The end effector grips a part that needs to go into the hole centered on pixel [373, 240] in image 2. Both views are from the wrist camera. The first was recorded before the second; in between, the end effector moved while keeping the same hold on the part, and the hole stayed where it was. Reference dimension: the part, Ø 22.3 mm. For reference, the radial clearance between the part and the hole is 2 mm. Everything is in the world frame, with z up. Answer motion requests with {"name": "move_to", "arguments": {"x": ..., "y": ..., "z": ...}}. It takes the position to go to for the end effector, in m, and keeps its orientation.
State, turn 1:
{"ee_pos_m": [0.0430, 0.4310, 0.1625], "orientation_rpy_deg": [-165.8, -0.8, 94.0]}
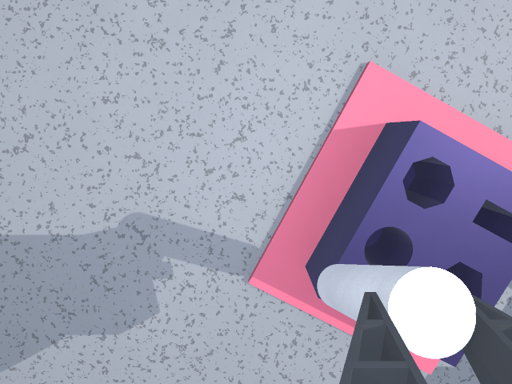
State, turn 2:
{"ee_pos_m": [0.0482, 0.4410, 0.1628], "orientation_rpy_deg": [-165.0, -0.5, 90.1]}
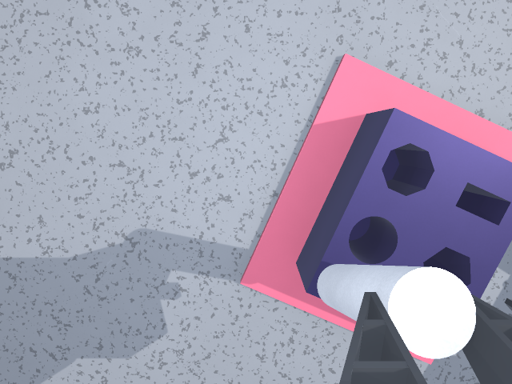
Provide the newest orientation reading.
[-165.0, -0.5, 90.1]
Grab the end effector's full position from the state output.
[0.0482, 0.4410, 0.1628]
